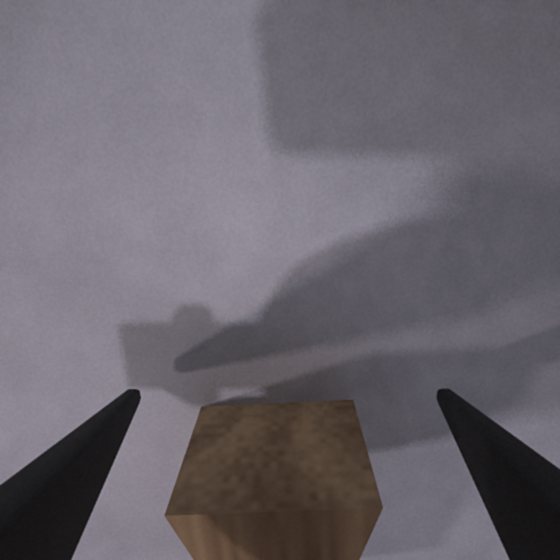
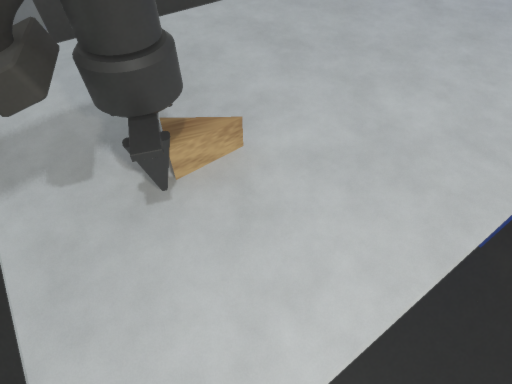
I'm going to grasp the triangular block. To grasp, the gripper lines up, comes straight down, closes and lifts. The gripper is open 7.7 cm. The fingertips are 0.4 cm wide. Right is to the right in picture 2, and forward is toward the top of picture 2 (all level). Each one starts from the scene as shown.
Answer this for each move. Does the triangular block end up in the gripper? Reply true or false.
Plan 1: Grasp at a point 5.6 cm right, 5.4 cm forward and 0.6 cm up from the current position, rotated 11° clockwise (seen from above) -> false
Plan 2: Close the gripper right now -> false
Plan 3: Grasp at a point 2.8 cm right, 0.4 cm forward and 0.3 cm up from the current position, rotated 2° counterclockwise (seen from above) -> true
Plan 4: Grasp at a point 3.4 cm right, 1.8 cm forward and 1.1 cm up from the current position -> true
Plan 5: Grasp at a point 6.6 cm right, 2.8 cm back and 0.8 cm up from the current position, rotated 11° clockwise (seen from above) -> false
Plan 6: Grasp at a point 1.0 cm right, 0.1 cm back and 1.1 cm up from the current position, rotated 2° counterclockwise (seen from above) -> true
